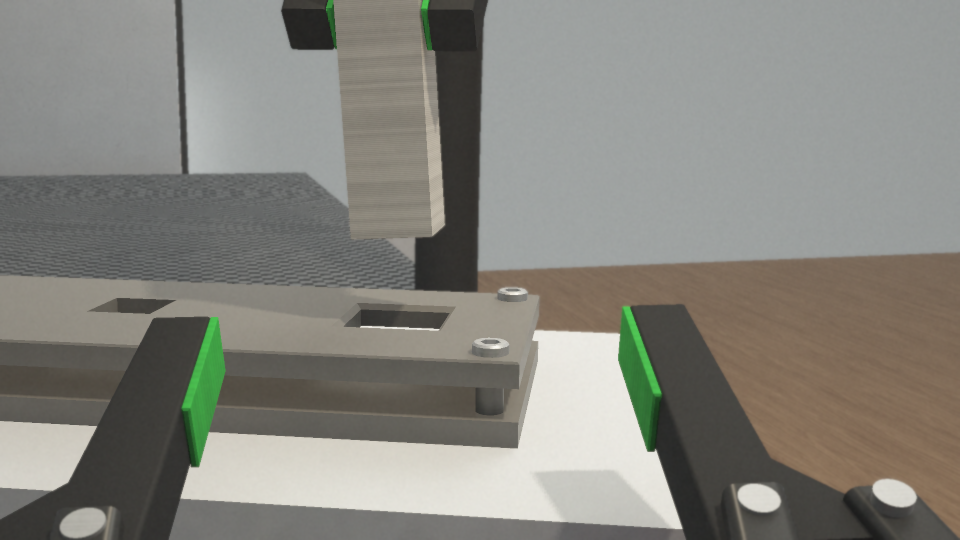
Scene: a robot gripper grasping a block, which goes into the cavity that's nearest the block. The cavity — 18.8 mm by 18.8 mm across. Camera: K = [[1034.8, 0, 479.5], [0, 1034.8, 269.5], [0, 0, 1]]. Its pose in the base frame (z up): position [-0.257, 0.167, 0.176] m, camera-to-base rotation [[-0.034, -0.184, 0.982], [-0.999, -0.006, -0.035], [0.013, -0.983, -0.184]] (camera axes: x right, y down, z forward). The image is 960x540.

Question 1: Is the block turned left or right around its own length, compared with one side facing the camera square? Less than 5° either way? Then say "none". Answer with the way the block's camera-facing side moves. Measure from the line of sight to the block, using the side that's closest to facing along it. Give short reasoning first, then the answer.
Across its tip, its midline runs from [360, 233] to [438, 231]
Square to the camera, that would run from [359, 235] to [439, 230]
So it's rolled about 12° left
Answer: left
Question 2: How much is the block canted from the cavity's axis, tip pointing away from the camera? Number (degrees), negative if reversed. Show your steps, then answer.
If it were straight, the block would be seen about 81° from end-on
It's seen about 82° from end-on
Its upper end leans 82 - 81 = 1° away from the camera, so its tip points towards the camera
Answer: -1
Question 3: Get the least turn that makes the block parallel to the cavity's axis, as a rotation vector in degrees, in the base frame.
[4, -1, 0]
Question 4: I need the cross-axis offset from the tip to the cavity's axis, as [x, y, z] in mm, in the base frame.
[0.6, 0.6, 0.0]
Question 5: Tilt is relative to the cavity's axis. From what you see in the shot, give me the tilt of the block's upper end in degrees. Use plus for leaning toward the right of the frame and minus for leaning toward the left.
-4°
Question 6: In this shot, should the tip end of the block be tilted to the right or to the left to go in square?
It should be tilted to the left.
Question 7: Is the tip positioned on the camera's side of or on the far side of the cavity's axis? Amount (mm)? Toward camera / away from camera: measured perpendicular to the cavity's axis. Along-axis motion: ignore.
0.6 mm to the camera's side
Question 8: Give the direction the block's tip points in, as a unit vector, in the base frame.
[-0.02, -0.06, -1.00]
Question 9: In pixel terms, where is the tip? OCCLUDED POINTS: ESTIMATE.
[399, 232]
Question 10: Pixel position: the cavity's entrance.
[396, 315]
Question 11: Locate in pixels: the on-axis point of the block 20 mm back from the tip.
[392, 129]
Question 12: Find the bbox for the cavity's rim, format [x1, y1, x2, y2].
[338, 304, 449, 329]
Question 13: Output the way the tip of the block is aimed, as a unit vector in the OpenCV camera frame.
[0.05, 0.98, 0.17]
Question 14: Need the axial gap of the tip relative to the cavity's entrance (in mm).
16.9
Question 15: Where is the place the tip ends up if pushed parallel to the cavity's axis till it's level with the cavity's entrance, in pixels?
[399, 316]
